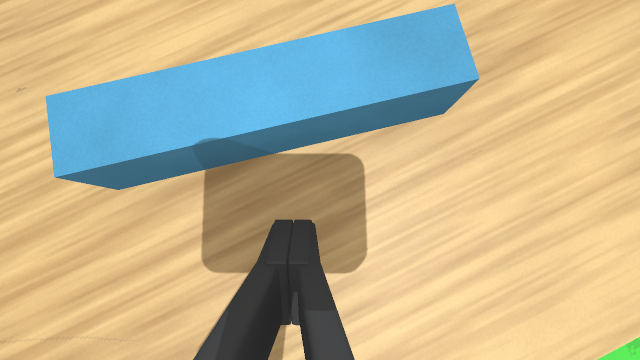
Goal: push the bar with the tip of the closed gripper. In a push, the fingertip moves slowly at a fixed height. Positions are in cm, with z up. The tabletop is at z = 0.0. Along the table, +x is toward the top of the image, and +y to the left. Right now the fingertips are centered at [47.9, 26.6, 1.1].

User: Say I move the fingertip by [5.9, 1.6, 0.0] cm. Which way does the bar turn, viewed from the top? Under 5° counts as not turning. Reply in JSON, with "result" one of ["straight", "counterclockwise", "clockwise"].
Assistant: {"result": "clockwise"}

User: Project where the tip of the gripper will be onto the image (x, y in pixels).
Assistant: [252, 86]

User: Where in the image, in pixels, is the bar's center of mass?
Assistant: [269, 106]
